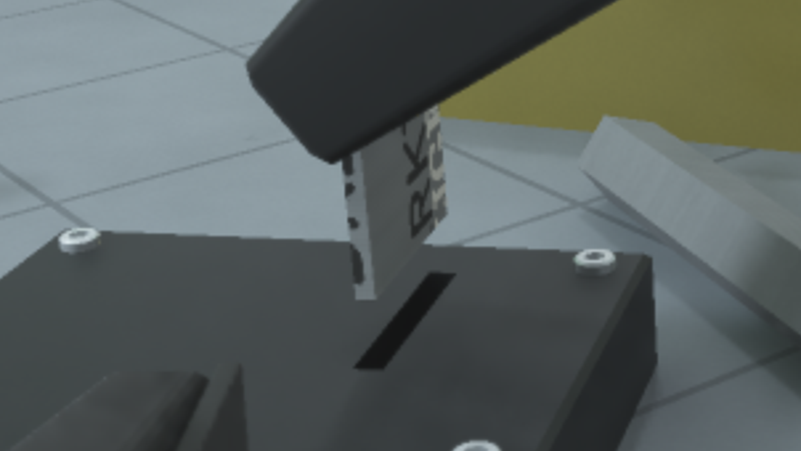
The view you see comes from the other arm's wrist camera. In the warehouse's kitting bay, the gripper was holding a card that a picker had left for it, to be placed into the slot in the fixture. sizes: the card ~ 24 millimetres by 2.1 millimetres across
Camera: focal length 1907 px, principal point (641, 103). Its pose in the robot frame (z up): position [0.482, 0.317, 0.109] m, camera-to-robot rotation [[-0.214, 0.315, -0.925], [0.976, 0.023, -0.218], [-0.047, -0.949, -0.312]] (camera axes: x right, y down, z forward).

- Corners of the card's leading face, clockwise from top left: (430, 214), (447, 215), (375, 302), (356, 301)
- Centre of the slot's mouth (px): (407, 318)

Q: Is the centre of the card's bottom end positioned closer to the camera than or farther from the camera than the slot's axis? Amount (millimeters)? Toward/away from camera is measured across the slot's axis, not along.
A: Closer, 0.1 mm
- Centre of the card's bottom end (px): (404, 256)
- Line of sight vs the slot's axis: 65.9°
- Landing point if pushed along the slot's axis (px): (410, 318)

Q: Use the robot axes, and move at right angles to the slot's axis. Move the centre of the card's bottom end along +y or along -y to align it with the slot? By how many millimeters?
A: -y, 0.3 mm

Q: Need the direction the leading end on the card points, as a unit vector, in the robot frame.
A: [0.00, 0.00, -1.00]
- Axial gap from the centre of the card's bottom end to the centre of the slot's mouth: 7.4 mm
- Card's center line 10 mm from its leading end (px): (396, 169)
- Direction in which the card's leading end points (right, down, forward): [0.05, 0.95, 0.31]

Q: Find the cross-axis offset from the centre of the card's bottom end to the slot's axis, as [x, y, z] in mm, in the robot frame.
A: [0.0, -0.3, 0.0]

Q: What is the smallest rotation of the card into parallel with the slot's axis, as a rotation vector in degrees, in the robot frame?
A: [0, 0, 0]
